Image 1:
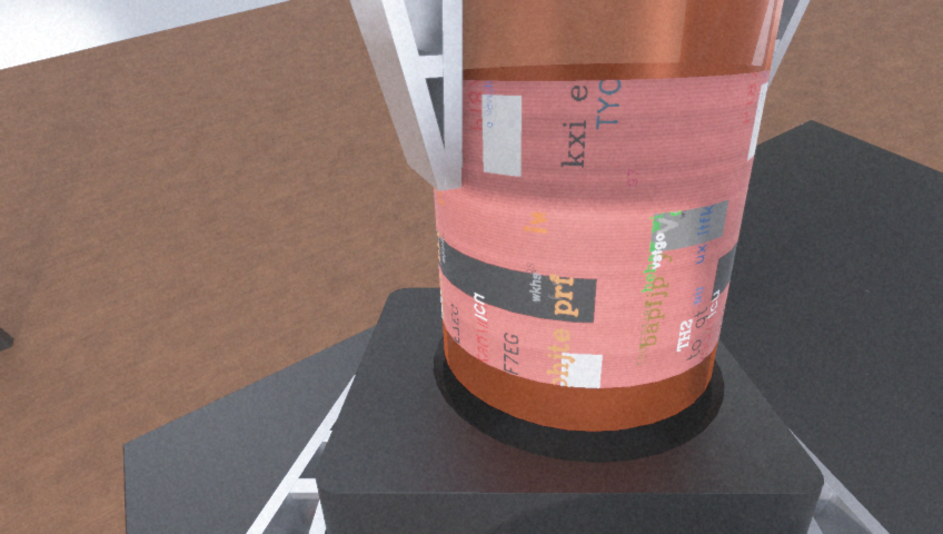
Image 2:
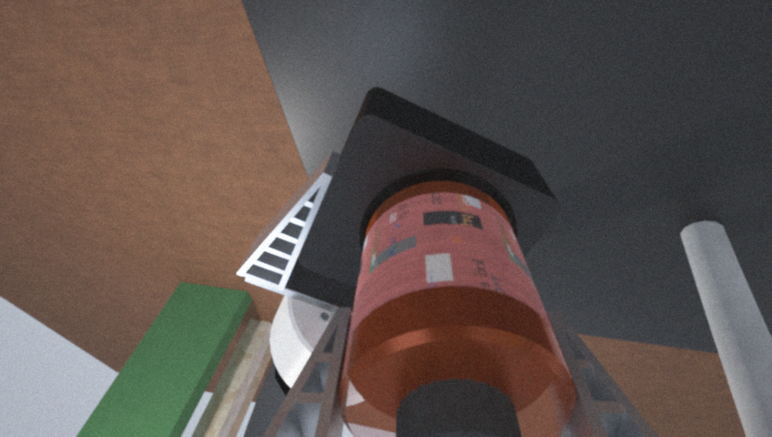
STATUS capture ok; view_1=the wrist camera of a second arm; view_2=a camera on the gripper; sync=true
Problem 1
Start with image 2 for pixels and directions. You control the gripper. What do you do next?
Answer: It's lined up and straight, so slide it straight in.
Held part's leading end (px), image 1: [571, 346]
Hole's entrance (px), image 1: [571, 355]
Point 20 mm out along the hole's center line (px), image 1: [576, 275]
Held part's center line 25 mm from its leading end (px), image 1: [577, 242]
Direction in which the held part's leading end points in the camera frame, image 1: [0.03, 0.92, 0.40]
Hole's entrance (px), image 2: [437, 240]
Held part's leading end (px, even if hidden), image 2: [437, 243]
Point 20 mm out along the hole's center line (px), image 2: [440, 272]
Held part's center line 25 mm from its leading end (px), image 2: [441, 285]
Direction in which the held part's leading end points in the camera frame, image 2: [0.04, -0.51, 0.86]
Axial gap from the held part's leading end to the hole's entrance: 2 mm
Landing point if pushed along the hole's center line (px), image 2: [437, 240]
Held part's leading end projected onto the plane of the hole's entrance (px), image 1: [571, 355]
